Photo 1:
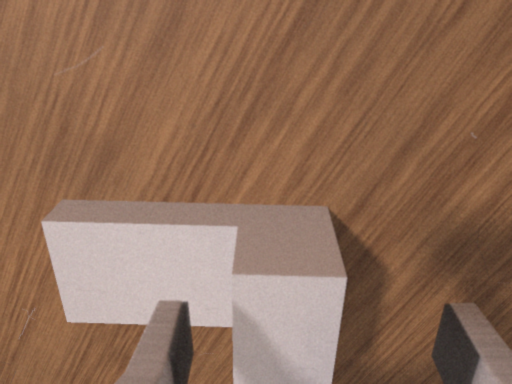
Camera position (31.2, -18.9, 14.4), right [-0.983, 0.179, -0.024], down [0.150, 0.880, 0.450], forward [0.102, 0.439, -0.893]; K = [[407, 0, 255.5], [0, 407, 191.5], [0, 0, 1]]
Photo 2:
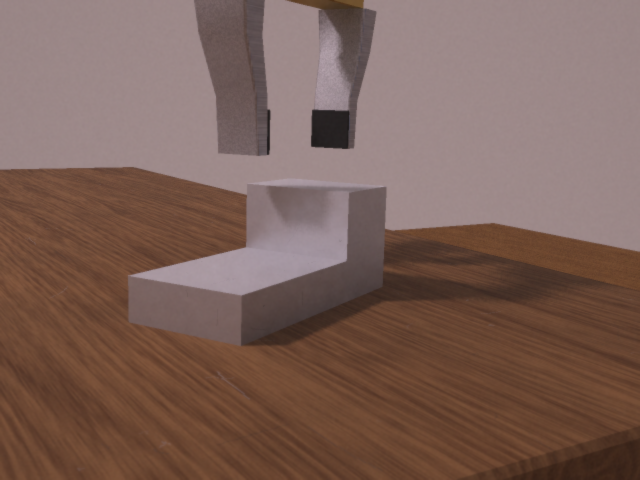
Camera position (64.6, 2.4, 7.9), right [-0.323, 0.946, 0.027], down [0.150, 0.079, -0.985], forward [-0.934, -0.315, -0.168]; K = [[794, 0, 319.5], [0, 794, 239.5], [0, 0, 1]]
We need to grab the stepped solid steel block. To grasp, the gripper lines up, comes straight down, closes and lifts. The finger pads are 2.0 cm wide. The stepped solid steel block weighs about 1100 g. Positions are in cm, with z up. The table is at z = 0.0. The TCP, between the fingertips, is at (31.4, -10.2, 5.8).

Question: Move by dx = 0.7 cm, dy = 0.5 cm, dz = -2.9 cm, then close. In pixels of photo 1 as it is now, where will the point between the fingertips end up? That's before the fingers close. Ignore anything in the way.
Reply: (286, 280)

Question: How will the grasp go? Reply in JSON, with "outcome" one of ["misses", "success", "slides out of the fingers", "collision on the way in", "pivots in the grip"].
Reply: {"outcome": "success"}
